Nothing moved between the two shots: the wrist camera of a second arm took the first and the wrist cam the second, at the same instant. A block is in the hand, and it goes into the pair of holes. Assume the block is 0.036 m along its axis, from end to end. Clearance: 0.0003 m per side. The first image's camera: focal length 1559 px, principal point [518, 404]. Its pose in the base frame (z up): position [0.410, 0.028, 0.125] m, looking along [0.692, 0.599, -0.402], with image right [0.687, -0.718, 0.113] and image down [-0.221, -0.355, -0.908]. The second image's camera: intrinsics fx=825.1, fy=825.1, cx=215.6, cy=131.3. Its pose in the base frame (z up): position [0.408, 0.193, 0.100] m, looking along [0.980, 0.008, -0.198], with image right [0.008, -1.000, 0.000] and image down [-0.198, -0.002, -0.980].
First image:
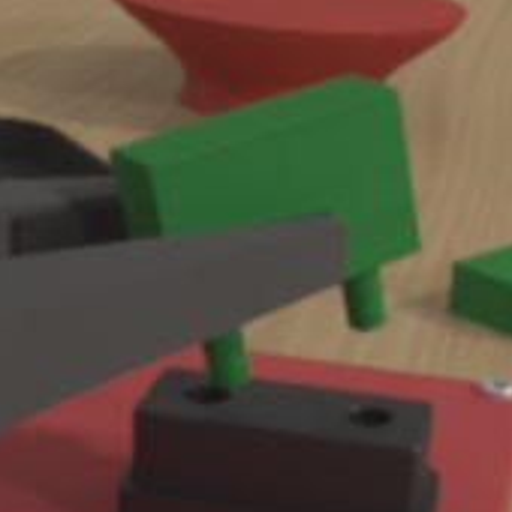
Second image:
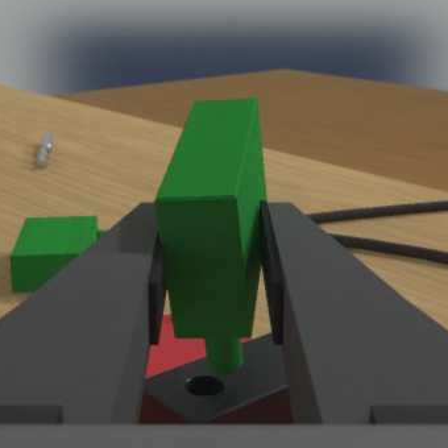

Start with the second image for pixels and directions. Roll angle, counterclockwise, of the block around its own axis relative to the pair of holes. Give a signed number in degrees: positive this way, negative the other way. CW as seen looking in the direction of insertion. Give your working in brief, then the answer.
Across its lower end, its midline runs from [217, 322] to [248, 321]
Matched to the pair of holes, that would run from [222, 315] to [243, 328]
So it's rolled about 44° counterclockwise
Answer: 44
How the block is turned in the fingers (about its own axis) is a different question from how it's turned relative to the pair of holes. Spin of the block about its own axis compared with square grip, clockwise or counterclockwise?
Clockwise
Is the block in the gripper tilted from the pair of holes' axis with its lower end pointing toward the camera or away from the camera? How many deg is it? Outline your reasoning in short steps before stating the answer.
If it were straight, the block would be seen about 66° from end-on
It's seen about 54° from end-on
Its tail end leans 66 - 54 = 12° toward the camera, so its lower end points away from the camera
Answer: 12° away
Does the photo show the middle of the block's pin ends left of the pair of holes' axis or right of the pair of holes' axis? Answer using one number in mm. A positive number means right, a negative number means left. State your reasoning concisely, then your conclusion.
Lower end at [233, 321], pair of holes at [257, 364]
Gap along the axis ≈ 5.6 mm
Pushed straight in, it lands at [232, 350]
Its miss has a component of 24.7 px left
Scale that way ≈ 5.54 px/mm
Offset = 24.7 / 5.54 = 4.5 mm
Answer: -4.5
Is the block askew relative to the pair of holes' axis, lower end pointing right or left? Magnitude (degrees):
5° right
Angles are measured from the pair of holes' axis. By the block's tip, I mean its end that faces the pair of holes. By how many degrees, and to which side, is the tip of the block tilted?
5° to the right
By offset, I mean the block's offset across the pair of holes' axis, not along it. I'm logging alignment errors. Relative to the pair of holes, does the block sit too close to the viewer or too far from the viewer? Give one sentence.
It sits too far from the viewer.
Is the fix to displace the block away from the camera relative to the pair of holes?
No
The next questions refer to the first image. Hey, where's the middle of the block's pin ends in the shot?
[301, 352]
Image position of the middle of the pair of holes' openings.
[288, 404]
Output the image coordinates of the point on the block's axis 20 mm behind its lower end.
[277, 226]
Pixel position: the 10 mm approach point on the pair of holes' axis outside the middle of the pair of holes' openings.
[291, 341]
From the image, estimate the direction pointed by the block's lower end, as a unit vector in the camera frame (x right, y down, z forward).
[0.10, 0.88, 0.47]
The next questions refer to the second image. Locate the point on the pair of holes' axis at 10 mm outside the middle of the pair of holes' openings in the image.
[258, 311]
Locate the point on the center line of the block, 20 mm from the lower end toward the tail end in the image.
[222, 226]
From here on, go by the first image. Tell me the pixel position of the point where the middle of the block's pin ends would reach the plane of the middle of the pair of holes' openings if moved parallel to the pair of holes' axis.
[299, 386]
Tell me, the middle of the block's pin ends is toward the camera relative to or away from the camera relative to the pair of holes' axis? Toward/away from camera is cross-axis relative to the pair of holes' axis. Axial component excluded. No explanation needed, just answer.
Away
